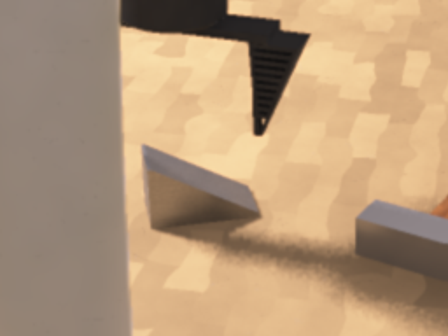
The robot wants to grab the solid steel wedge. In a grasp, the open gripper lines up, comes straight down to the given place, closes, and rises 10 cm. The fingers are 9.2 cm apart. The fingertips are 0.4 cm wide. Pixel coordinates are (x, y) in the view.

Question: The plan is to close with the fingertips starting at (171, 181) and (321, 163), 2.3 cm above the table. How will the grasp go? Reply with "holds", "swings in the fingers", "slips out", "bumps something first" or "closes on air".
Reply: bumps something first
